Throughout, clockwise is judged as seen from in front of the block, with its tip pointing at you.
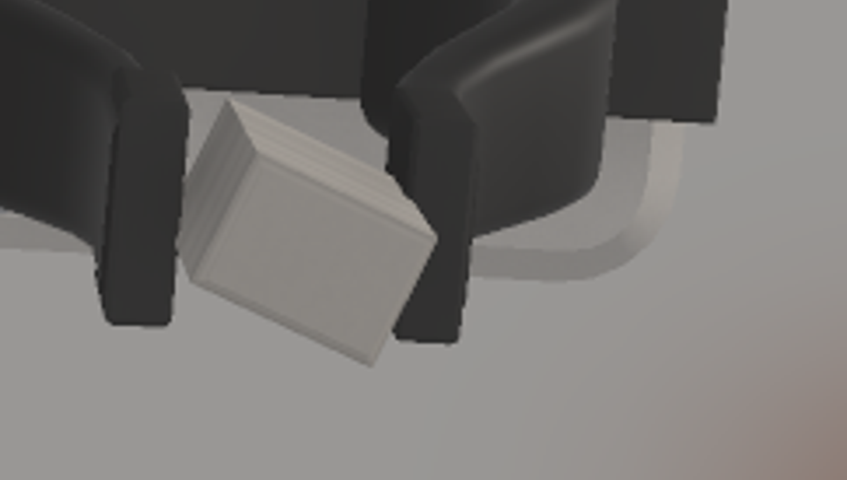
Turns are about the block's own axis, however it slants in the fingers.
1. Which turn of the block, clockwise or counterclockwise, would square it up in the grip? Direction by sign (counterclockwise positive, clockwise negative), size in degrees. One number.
22
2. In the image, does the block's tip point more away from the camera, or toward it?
Toward
